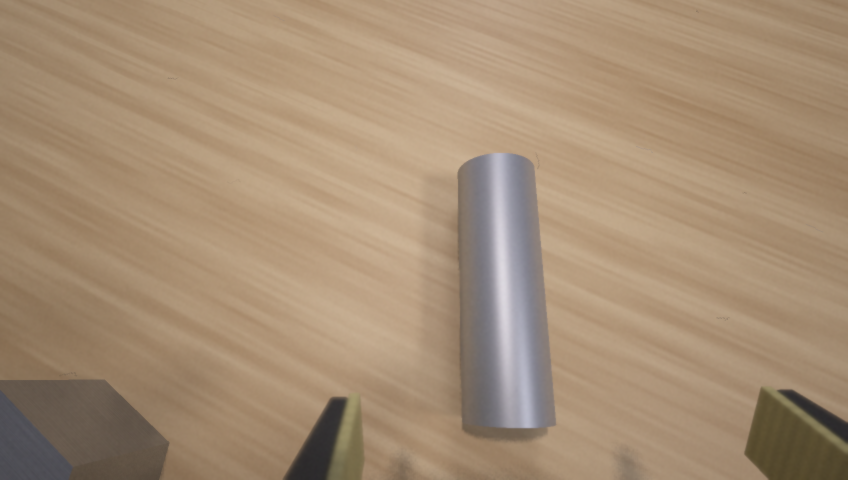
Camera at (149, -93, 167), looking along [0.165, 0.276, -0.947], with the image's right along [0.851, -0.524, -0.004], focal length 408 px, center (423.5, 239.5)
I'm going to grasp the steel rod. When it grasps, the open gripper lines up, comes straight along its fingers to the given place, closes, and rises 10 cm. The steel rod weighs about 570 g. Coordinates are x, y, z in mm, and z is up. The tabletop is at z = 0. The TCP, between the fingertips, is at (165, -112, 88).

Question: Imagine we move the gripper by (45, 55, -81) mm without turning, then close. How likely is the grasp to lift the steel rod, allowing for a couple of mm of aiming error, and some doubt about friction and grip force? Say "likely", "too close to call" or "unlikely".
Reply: likely

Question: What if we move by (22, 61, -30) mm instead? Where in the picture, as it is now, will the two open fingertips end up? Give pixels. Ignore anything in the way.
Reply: (343, 182) and (576, 178)

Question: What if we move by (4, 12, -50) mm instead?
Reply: (378, 364) and (605, 361)
